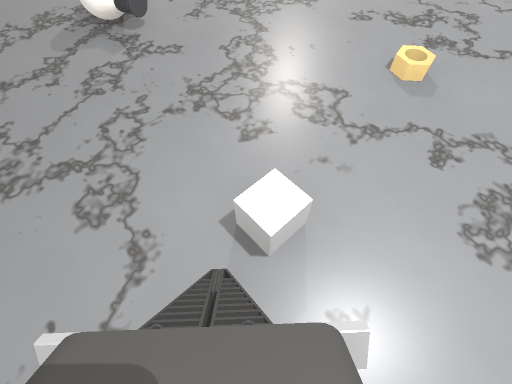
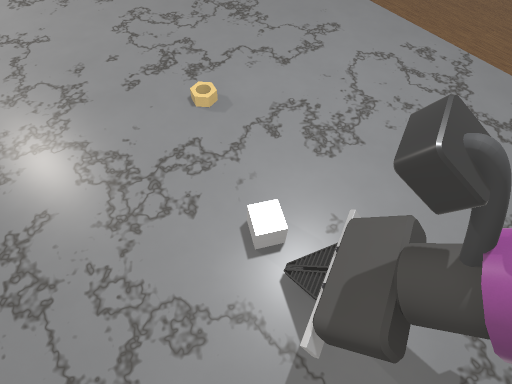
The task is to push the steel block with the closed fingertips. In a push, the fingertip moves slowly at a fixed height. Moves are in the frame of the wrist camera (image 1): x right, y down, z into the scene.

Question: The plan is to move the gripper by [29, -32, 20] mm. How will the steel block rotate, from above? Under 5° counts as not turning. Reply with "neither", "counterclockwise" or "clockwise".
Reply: neither
